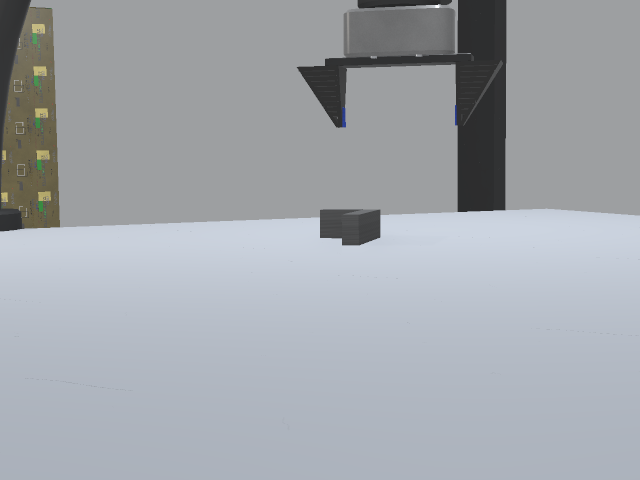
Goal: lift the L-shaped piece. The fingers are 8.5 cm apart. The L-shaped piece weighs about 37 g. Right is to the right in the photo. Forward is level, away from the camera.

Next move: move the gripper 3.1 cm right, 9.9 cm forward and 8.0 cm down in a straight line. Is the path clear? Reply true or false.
false
